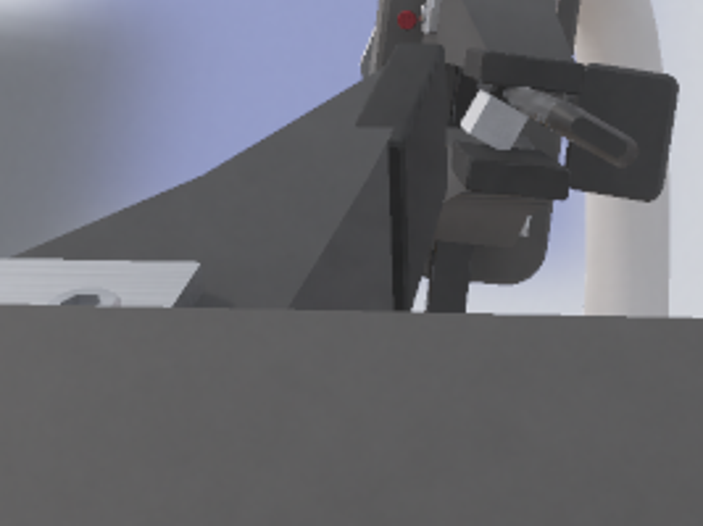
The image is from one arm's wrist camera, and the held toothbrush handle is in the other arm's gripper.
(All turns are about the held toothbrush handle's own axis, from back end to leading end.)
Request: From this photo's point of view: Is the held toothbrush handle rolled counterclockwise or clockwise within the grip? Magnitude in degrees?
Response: 23 deg clockwise

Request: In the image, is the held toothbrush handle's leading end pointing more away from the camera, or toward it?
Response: Toward
